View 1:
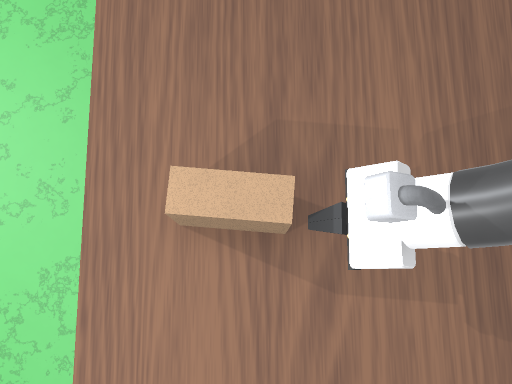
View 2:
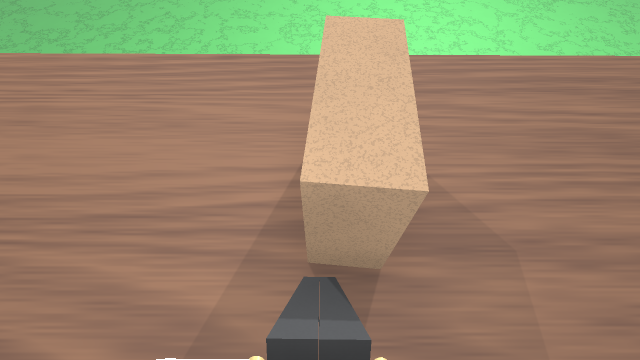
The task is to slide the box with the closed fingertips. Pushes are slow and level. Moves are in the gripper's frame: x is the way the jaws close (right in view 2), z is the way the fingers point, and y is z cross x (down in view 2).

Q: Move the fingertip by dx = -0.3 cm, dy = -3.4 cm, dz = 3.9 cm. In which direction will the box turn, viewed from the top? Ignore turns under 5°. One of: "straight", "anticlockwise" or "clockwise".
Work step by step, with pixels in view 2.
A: The push goes from [319, 287] to [315, 190].
In view 2, it goes mostly up.
The center of mass is at [354, 145]. Projected to the push's height, it's at [352, 153].
The push's line passes left of the center of mass.
Pushing up, left of the center of mass, turns it clockwise.
Answer: clockwise

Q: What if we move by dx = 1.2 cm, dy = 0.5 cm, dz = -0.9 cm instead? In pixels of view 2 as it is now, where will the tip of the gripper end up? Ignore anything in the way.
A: [346, 310]

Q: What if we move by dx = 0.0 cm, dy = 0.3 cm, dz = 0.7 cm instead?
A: [319, 284]
